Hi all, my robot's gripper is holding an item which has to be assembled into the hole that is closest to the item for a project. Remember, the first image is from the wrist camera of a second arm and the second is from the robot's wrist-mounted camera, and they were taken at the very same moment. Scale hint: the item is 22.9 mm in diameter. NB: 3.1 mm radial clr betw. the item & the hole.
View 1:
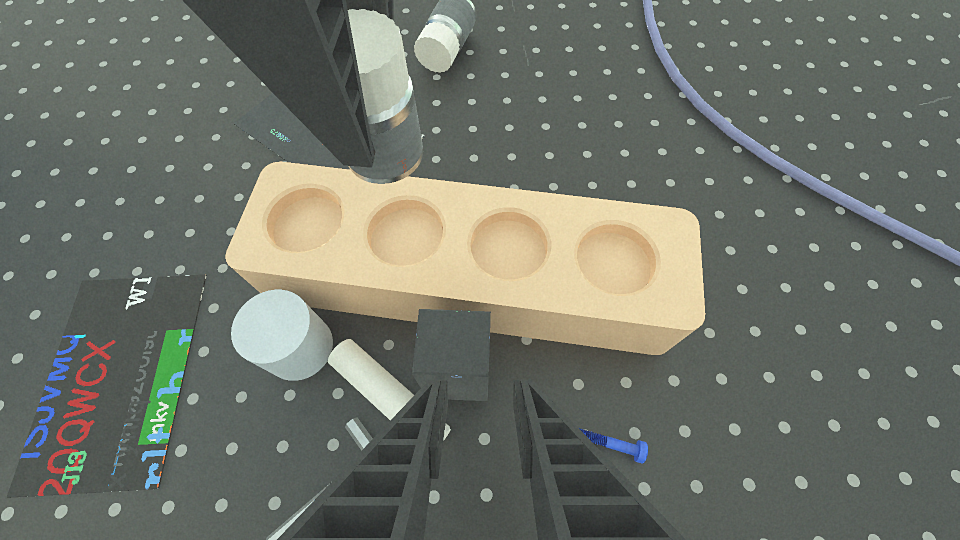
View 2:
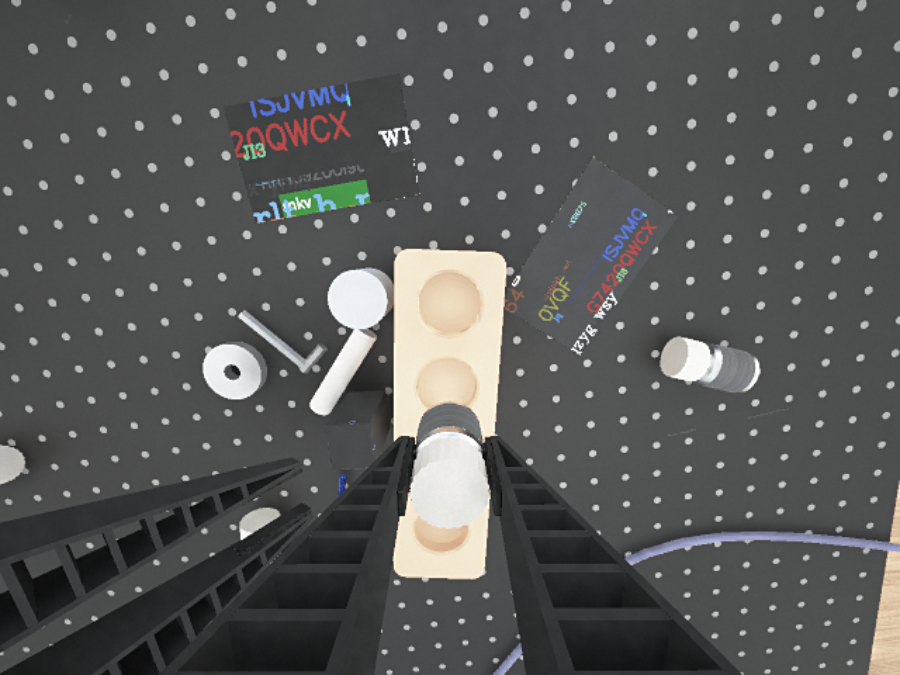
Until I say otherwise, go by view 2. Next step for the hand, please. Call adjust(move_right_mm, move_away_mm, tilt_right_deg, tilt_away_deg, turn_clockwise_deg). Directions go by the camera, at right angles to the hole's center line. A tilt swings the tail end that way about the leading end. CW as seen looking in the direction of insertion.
adjust(-1.3, -0.6, 0, 0, 0)
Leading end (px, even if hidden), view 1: (386, 156)
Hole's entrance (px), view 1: (404, 229)
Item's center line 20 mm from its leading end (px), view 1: (371, 107)
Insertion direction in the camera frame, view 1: [0.01, 0.43, 0.90]
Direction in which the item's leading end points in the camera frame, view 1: [0.00, 0.43, 0.90]
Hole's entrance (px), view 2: (446, 388)
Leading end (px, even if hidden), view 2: (449, 427)
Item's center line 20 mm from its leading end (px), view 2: (449, 455)
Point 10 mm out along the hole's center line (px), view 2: (446, 395)
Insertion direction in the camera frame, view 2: [0.00, -0.24, 0.97]
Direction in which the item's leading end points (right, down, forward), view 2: [0.00, -0.24, 0.97]
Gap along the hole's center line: 41 mm
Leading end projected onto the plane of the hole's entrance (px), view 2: (449, 389)
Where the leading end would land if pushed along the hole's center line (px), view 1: (406, 226)
